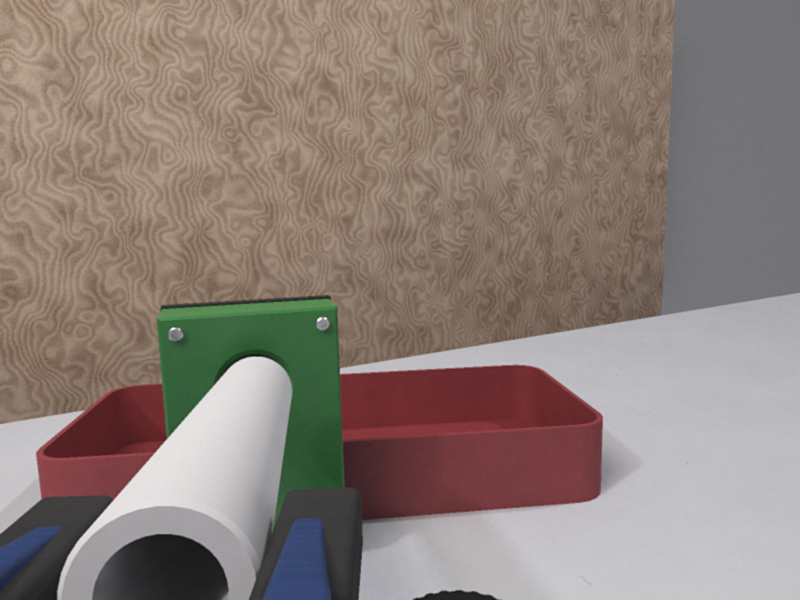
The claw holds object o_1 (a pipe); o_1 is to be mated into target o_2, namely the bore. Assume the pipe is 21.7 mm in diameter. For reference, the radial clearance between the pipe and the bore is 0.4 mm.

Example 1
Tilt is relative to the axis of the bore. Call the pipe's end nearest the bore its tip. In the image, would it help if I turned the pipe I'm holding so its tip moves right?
No
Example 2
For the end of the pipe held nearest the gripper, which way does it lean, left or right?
left
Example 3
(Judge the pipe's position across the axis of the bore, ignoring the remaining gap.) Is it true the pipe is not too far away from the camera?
Yes
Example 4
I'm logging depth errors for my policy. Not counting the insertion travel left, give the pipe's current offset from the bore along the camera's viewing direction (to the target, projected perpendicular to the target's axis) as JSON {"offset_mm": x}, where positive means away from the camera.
{"offset_mm": -4.1}
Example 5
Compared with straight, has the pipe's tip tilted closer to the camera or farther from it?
Farther from the camera.
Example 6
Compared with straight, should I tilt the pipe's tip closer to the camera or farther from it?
Closer to the camera.
